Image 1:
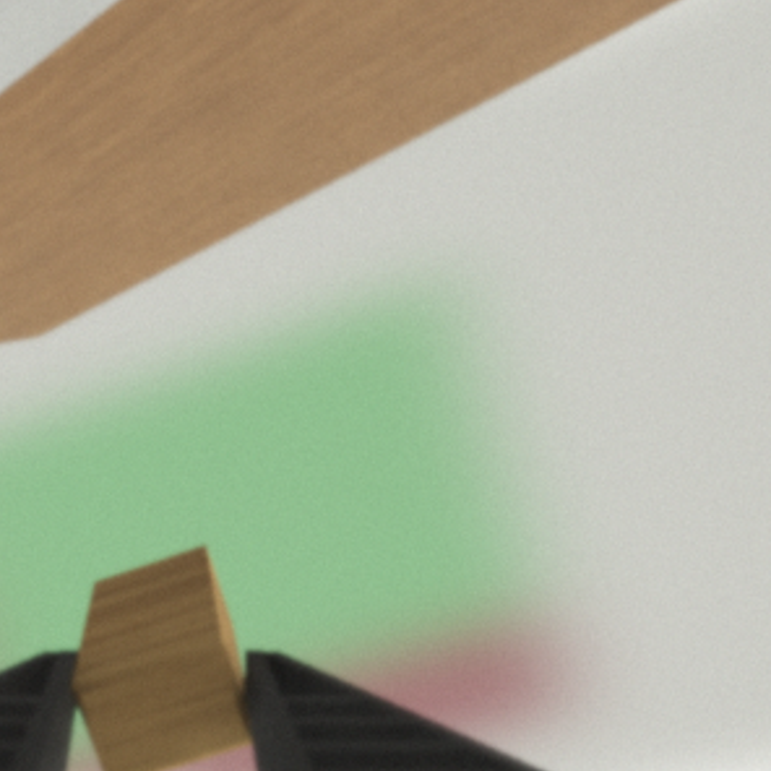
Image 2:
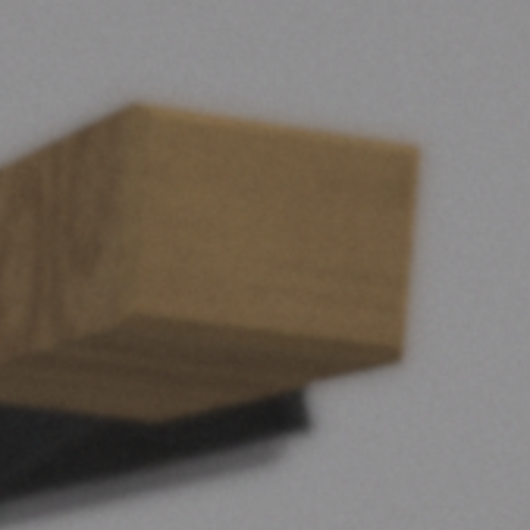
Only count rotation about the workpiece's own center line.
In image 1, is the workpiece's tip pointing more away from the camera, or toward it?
Away
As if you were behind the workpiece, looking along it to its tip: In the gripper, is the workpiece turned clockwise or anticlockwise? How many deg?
Anticlockwise, 19°
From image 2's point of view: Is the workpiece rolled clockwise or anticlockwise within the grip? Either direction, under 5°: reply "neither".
Clockwise
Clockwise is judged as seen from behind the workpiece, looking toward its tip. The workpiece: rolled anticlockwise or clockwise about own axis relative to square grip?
Anticlockwise
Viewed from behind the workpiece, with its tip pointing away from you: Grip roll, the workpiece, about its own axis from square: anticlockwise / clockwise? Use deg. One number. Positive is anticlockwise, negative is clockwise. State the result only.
19
